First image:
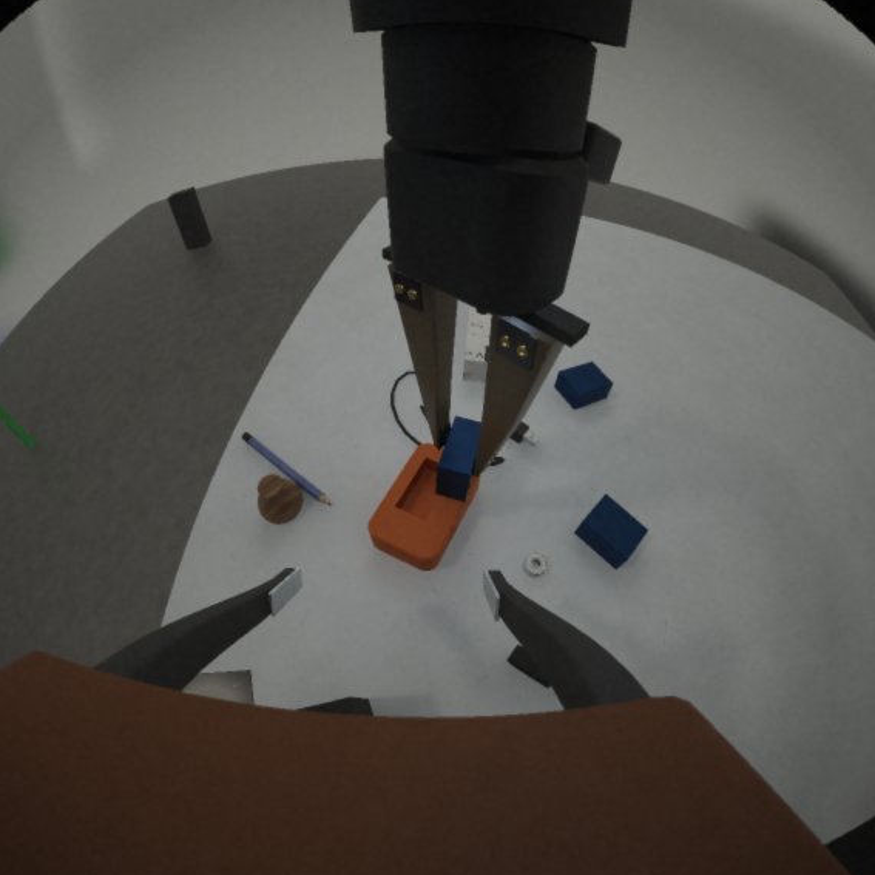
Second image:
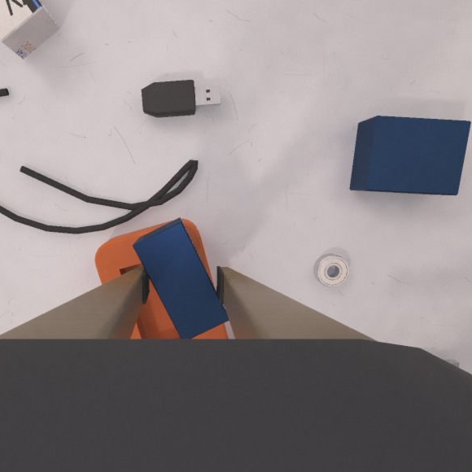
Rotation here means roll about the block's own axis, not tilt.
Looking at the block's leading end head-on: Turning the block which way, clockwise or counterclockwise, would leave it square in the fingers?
counterclockwise

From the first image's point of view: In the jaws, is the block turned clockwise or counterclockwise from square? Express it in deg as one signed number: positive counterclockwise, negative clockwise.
26.3

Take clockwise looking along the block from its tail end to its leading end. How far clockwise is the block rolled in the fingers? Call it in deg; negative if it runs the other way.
-26.3

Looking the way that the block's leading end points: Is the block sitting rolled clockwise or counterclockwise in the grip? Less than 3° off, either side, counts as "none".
counterclockwise
